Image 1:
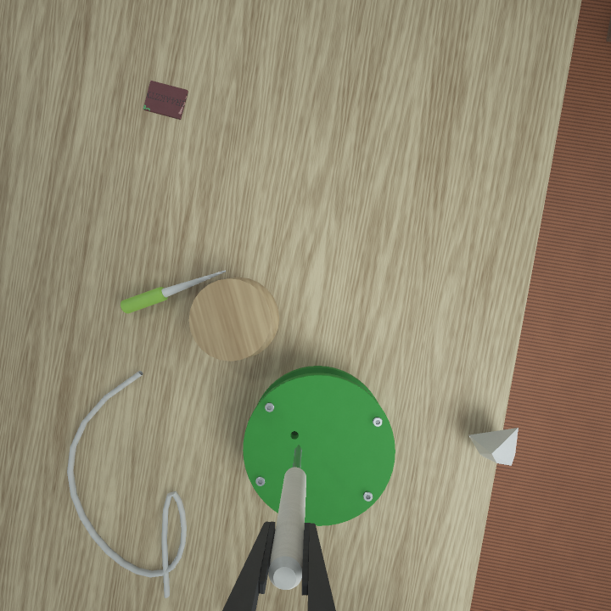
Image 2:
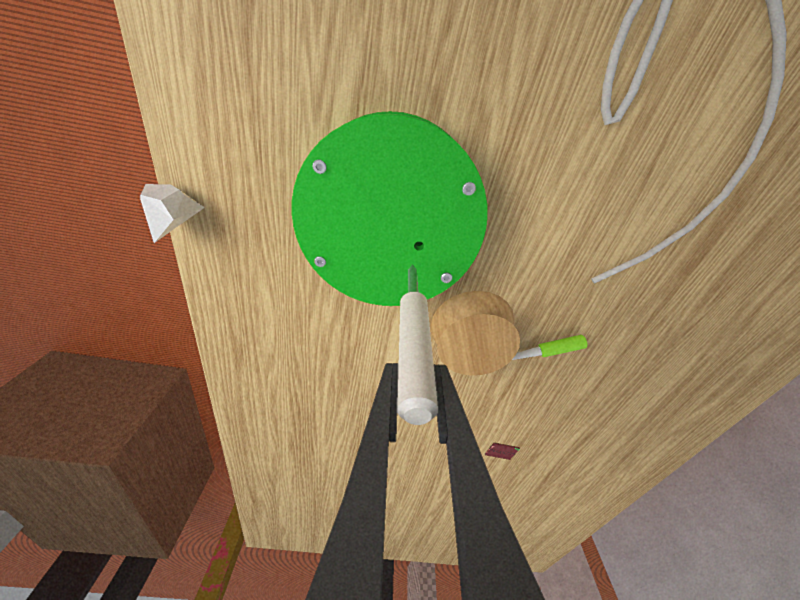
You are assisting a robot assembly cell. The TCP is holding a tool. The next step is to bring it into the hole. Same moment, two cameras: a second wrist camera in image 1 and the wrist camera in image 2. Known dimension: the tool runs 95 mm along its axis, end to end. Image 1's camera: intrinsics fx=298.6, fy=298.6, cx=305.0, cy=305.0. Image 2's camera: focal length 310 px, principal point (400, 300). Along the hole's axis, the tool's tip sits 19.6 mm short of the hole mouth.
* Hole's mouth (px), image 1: (294, 435)
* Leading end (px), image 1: (298, 445)
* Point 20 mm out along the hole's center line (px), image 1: (292, 448)
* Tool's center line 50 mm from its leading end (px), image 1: (293, 493)
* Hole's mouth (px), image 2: (418, 245)
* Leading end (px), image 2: (412, 264)
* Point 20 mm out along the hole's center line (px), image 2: (420, 261)
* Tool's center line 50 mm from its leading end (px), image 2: (414, 321)
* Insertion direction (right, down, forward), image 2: [0.02, -0.56, 0.83]
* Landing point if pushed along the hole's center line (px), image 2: (411, 249)
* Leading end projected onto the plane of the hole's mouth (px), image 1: (300, 432)

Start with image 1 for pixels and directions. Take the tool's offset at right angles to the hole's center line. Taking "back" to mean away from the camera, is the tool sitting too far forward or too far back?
too far forward

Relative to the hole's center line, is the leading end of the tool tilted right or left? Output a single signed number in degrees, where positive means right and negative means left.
0

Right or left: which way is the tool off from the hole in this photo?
It's off to the right.

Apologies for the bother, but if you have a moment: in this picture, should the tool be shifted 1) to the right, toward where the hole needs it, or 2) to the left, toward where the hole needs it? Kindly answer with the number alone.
2

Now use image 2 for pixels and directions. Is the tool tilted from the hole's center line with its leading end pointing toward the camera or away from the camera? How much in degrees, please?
0 degrees
